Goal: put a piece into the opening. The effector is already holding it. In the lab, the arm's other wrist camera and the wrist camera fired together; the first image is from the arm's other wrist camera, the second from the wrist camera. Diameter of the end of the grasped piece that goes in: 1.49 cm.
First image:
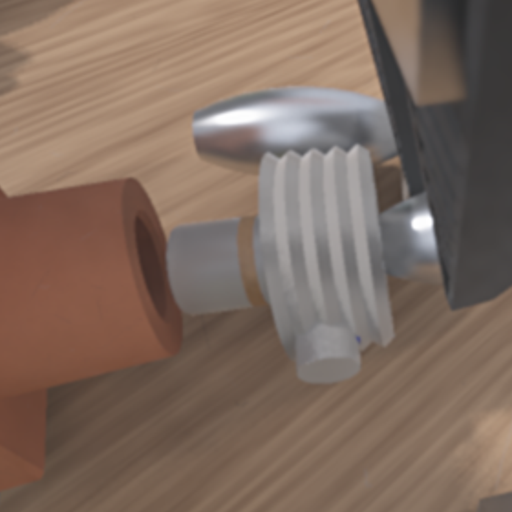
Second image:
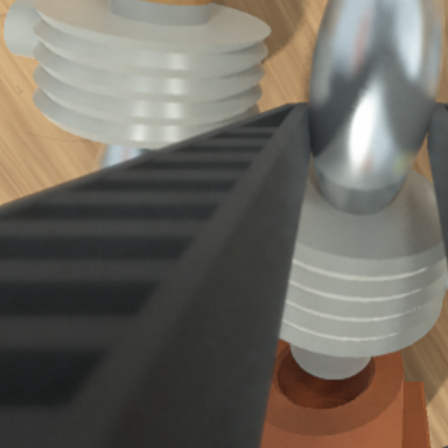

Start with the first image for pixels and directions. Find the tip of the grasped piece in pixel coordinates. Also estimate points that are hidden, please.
(183, 270)
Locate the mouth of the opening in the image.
(155, 266)
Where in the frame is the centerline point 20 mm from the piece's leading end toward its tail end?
(311, 253)
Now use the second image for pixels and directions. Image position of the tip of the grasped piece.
(331, 347)
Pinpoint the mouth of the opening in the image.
(323, 367)
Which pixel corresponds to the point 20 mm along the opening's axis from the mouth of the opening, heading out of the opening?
(320, 273)
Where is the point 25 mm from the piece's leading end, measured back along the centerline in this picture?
(349, 232)
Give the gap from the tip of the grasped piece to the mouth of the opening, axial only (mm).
4
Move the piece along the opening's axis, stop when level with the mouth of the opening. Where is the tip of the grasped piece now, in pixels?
(331, 364)
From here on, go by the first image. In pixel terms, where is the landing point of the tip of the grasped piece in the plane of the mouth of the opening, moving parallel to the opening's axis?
(157, 275)
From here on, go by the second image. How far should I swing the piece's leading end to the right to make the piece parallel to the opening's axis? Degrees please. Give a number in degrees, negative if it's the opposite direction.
8
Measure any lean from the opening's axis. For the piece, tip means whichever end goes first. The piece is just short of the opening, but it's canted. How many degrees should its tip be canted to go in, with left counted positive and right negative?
-8°
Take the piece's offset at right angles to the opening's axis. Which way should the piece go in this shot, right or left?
It should go left.
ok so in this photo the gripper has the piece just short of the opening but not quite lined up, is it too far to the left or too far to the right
too far to the right
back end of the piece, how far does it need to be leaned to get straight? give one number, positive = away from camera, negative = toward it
+4°
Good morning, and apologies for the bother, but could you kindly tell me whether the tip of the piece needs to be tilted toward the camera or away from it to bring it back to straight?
Toward
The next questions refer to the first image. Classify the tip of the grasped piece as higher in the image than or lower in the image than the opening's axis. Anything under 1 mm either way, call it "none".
lower
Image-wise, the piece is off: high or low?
Low
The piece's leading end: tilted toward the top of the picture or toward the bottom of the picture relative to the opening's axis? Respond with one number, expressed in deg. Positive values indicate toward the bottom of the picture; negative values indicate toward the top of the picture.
-5
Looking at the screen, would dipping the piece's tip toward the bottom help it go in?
Yes
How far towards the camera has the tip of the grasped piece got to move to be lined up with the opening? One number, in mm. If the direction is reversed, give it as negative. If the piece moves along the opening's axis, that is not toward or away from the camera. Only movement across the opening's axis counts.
0
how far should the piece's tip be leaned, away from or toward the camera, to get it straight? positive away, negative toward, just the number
-8°
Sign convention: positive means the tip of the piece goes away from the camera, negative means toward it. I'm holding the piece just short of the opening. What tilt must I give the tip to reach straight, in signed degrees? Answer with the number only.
-8
